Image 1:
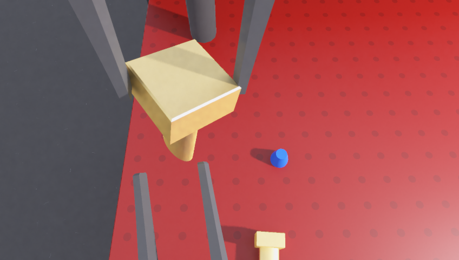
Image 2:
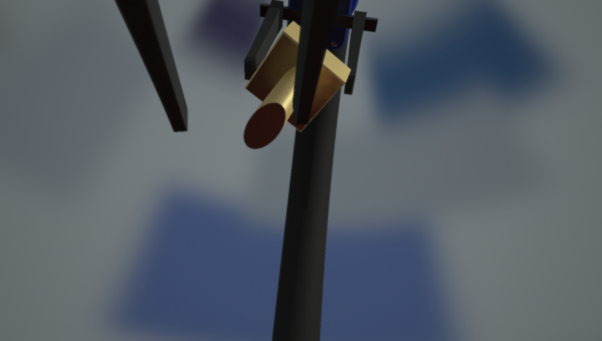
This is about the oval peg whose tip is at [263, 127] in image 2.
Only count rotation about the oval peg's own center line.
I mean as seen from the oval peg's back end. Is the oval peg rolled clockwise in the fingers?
no

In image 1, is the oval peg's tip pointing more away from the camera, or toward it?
away

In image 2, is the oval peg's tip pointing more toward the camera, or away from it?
toward
